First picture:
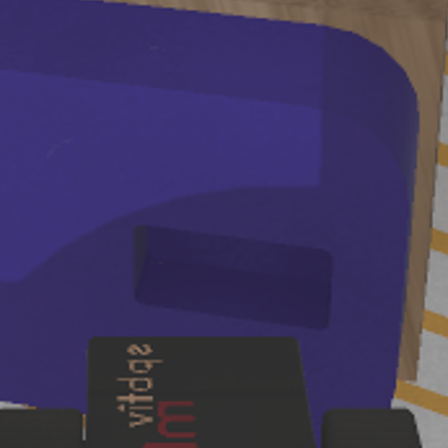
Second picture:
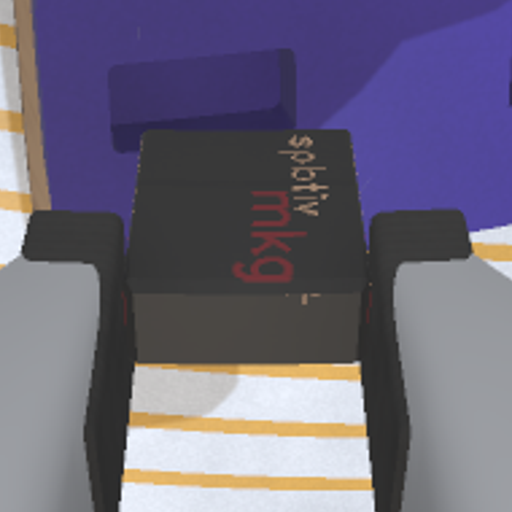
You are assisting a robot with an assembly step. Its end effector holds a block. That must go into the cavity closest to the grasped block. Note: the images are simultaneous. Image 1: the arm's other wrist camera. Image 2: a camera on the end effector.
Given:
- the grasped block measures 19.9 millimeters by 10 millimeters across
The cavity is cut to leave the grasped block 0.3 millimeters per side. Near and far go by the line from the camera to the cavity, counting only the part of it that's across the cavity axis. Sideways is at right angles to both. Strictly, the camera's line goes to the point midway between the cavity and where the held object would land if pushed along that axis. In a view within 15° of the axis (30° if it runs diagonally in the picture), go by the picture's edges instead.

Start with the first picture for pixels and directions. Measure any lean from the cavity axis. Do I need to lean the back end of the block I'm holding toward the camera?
No.

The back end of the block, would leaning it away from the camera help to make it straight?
Yes

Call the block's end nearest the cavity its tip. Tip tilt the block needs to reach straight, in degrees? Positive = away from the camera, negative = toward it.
-11°

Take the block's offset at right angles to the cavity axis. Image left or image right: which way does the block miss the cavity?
Image left

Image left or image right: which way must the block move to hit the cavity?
Image right

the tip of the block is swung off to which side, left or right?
left

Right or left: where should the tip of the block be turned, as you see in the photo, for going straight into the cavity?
right

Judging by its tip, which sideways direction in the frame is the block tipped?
Left
